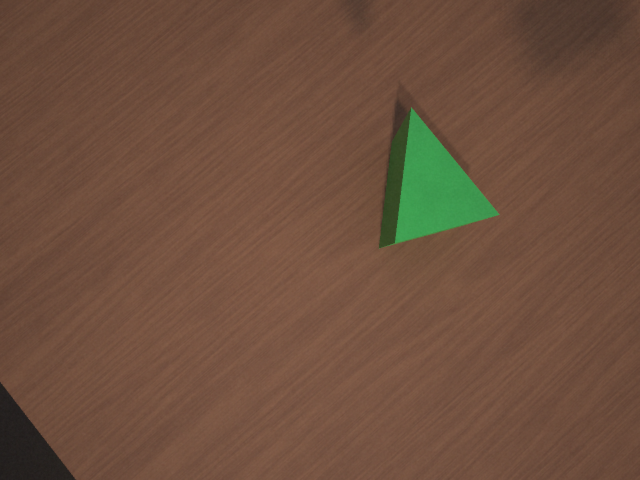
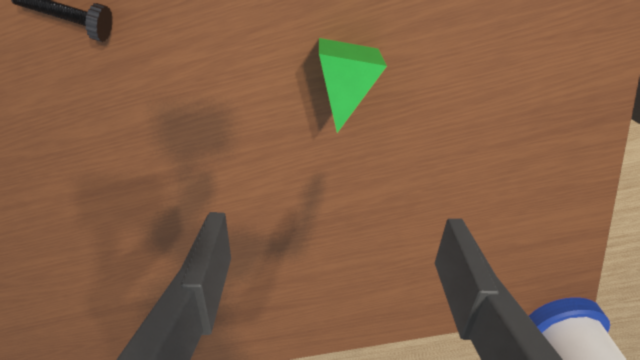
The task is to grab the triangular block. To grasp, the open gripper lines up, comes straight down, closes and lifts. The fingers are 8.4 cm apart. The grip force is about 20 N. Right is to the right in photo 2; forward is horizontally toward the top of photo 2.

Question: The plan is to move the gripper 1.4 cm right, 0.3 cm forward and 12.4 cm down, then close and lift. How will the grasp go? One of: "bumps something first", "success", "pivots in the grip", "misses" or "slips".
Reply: misses
